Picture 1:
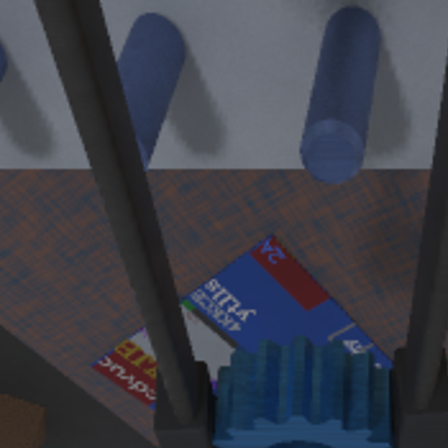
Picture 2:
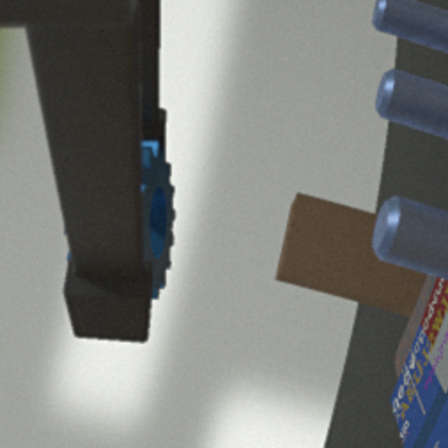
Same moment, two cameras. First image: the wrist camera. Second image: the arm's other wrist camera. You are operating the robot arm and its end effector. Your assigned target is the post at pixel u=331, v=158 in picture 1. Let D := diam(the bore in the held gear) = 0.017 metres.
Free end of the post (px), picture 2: (380, 225)
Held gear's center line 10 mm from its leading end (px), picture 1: (303, 432)

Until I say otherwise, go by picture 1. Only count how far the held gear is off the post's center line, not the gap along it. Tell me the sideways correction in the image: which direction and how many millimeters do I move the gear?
Left, 3 mm

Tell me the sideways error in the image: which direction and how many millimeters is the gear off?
Right, 3 mm
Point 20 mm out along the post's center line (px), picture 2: (288, 200)
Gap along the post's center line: 47 mm

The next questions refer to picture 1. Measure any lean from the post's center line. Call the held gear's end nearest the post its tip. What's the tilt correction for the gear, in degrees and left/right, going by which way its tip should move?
6° right

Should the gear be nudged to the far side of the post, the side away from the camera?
No

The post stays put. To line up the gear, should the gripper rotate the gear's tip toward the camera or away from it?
Rotate the tip 10° away from the camera.

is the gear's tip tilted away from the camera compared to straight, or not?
no
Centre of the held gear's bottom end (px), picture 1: (305, 387)
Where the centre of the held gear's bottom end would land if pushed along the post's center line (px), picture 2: (355, 271)
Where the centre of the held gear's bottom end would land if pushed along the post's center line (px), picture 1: (331, 232)
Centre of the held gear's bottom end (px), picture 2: (158, 221)
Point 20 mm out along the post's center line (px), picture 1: (319, 223)
